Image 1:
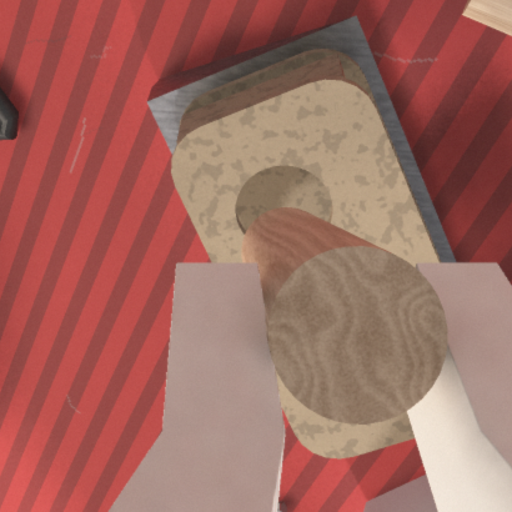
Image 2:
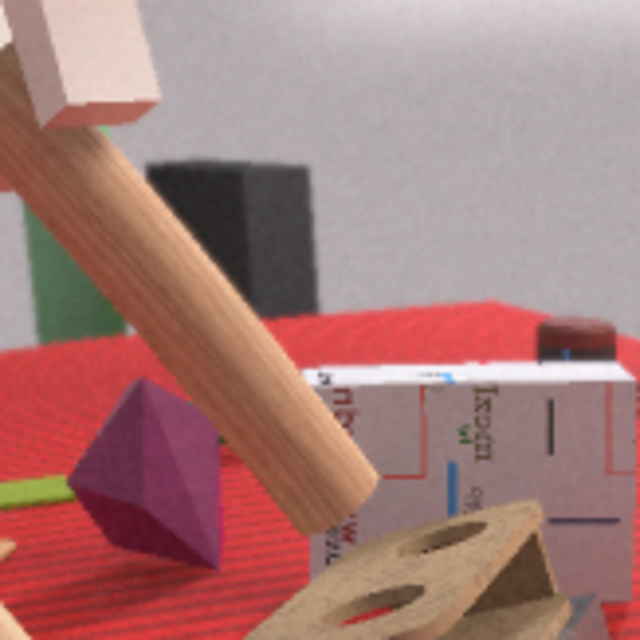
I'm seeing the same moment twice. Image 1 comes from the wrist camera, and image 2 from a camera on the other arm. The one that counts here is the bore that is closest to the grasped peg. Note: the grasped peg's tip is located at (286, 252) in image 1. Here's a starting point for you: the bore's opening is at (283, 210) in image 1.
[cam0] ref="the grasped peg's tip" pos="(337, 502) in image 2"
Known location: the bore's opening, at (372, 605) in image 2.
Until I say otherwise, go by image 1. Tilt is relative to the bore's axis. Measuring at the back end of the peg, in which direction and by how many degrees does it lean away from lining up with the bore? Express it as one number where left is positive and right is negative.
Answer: -4°
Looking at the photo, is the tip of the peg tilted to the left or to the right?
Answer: To the left.
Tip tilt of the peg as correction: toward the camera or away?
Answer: As correction, the tip should be tilted 22° toward the camera.
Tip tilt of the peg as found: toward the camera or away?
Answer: As found, the tip is tilted 22° away from the camera.
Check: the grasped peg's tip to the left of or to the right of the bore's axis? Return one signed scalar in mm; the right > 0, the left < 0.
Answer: 0
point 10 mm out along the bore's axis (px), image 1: (285, 231)
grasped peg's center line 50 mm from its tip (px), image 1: (313, 283)
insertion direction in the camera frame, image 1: [0.11, -0.34, 0.93]
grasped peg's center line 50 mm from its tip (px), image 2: (150, 268)
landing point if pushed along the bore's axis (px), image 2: (372, 605)
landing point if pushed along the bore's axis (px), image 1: (284, 210)
